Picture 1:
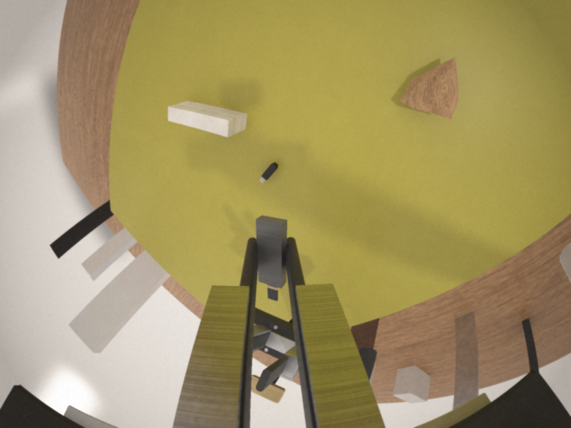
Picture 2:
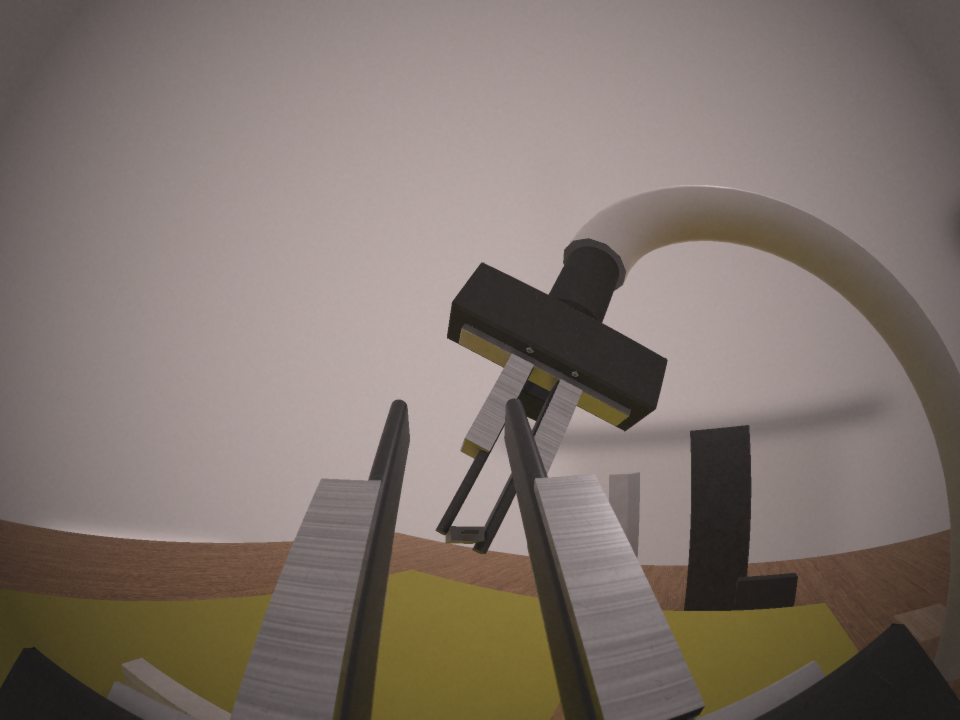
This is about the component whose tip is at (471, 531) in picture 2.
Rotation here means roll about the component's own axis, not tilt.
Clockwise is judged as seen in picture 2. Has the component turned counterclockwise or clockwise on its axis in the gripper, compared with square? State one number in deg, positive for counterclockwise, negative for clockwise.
27
